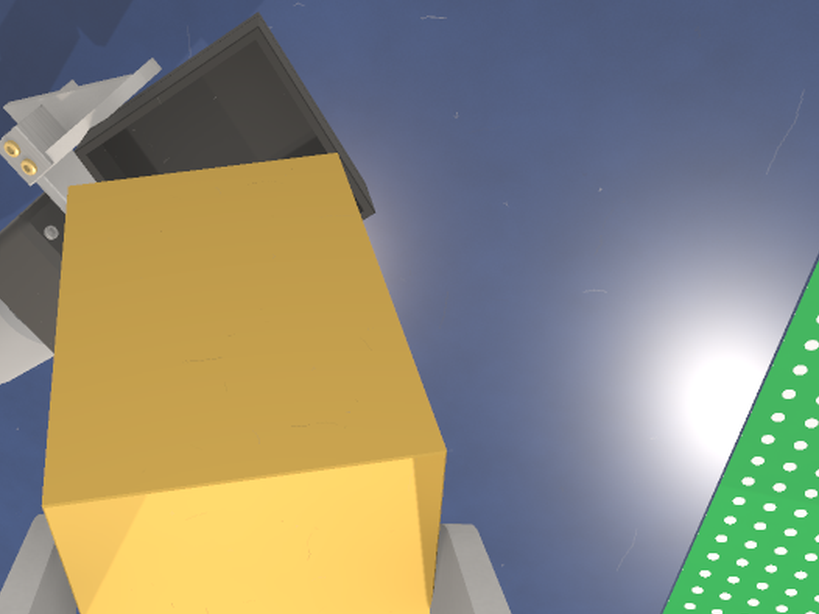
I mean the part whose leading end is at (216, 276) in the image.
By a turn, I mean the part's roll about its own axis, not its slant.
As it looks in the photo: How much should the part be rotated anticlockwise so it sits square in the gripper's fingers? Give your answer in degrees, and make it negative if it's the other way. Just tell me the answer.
-5.0
